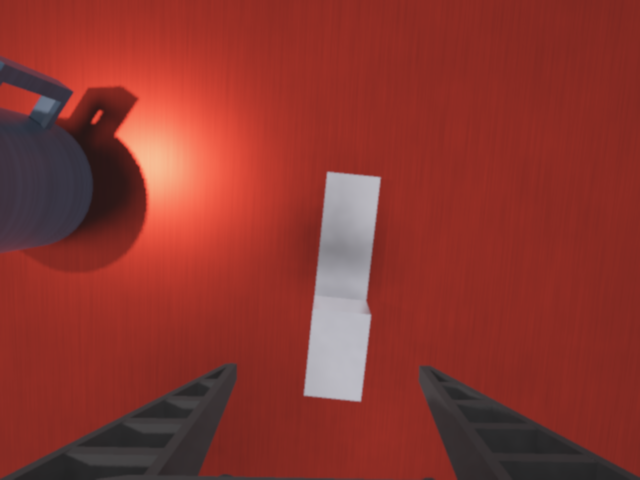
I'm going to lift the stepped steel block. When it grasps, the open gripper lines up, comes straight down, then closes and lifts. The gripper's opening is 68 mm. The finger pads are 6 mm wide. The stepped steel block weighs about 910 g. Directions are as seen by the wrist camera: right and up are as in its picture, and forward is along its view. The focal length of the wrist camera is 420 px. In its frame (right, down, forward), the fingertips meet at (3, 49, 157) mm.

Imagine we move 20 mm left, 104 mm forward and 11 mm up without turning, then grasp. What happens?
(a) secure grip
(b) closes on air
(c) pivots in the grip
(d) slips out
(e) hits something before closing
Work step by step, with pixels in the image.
Open fingertips: (238, 300) and (347, 301)
Their height above the table: 25 mm
Way in: a finger hits the stepped steel block at (348, 312).
Answer: e

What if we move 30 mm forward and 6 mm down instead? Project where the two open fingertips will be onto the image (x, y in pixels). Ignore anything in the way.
(250, 363) and (403, 365)
